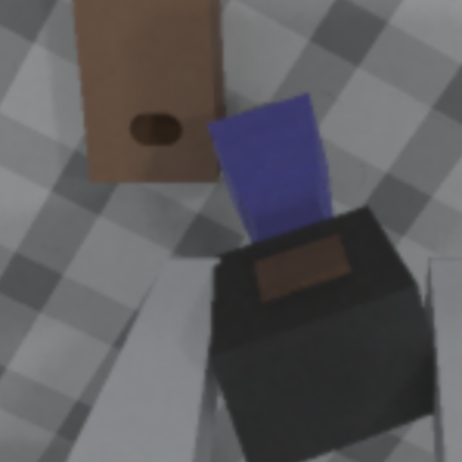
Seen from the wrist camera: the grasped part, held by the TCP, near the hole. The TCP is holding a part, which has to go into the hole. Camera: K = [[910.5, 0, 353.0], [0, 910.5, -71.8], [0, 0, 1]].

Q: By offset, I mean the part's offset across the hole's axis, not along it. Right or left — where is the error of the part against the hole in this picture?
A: Right
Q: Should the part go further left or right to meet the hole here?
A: left
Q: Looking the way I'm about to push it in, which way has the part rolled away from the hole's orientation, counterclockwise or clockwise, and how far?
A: Counterclockwise, 12°.
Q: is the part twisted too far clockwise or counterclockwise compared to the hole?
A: counterclockwise
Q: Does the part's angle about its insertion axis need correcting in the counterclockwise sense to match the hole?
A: No.
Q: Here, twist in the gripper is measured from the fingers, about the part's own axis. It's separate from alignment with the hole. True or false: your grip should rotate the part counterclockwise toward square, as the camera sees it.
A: False
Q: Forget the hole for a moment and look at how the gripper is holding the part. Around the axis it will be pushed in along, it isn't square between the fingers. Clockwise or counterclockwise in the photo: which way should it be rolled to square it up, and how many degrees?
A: clockwise, 12 degrees
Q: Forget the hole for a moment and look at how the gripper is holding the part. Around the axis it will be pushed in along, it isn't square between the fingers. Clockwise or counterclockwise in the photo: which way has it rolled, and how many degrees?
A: counterclockwise, 12 degrees
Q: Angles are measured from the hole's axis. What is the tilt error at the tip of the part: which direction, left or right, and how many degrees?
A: Left, 13°
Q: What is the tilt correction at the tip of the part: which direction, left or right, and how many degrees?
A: Right, 13°
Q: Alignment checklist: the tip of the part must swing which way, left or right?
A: right
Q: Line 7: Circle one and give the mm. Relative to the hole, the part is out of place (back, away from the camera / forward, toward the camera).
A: Forward, toward the camera, 9.0 mm
